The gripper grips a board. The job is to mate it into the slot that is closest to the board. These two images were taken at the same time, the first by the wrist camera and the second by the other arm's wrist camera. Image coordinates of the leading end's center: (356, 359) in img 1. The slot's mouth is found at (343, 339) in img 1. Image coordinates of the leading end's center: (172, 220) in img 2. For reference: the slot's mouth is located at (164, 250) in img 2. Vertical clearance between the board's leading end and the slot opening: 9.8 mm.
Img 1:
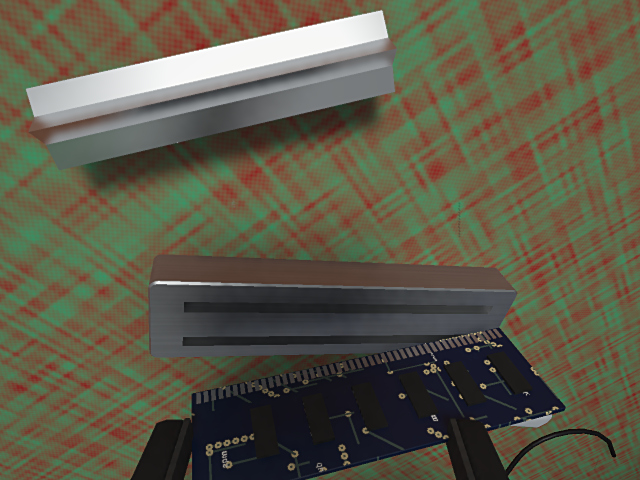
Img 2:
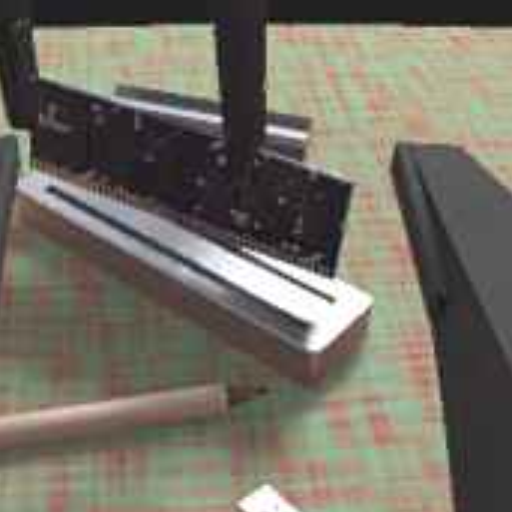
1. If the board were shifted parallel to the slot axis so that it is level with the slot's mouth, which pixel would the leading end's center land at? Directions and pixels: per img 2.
(172, 249)

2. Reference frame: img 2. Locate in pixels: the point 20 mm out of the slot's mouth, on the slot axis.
(165, 190)

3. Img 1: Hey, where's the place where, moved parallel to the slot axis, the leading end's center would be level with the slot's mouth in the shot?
(348, 335)

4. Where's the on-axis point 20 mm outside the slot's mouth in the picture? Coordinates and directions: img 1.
(360, 392)

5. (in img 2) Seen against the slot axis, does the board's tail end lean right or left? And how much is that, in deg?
3.1° right

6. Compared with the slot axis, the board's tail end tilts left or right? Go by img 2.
right

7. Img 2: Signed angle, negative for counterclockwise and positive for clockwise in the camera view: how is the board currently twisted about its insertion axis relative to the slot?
-12.2°

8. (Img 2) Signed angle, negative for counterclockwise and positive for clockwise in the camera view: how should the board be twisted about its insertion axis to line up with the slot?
12.2°

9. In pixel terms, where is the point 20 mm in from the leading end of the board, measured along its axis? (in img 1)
(380, 417)

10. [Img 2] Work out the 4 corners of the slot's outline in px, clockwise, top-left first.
(43, 190), (52, 185), (310, 323), (302, 330)

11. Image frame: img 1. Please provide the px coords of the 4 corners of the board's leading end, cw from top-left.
(200, 391), (492, 328), (491, 332), (201, 394)

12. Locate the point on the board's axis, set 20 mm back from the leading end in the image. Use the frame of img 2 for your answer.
(177, 158)

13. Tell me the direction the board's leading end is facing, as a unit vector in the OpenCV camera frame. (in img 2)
[-0.06, 0.82, 0.56]

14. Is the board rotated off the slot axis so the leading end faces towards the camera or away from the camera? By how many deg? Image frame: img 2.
0.5° away

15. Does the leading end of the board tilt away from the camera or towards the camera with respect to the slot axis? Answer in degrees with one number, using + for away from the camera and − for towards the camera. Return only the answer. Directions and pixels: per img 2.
0.5

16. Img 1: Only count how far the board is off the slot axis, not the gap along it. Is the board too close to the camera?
Yes.

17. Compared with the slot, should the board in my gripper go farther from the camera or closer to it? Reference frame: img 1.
It should go farther from the camera.
